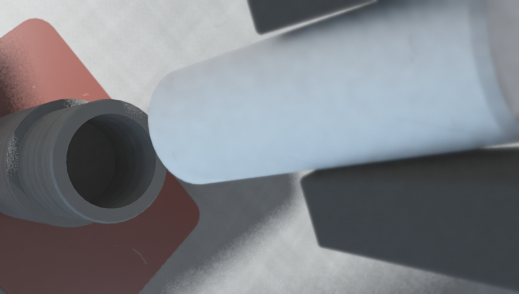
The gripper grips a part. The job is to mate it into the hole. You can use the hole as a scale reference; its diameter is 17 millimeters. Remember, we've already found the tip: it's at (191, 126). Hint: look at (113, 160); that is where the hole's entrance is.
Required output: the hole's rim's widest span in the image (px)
95
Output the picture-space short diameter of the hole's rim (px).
89
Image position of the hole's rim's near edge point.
(66, 165)
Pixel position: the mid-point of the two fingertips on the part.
(306, 97)
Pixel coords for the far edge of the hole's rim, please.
(155, 156)
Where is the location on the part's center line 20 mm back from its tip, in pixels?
(302, 100)
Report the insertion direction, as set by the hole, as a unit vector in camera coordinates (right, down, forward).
[-0.62, 0.04, 0.78]
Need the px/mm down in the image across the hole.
5.6
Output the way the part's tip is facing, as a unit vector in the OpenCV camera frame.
[-0.74, 0.13, 0.66]
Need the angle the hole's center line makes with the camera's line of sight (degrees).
24
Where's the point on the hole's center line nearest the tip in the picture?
(194, 157)
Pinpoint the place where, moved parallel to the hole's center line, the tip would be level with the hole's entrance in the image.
(110, 136)
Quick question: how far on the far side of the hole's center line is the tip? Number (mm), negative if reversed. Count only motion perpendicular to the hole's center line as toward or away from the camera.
-0.1
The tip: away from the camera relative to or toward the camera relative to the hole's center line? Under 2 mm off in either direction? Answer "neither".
neither
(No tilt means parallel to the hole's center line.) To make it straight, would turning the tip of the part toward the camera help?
No
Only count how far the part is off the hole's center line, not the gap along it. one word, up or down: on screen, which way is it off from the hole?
up
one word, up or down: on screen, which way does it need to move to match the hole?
down
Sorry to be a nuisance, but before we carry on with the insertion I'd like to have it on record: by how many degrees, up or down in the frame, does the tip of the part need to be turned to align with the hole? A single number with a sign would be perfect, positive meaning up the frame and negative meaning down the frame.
+5°
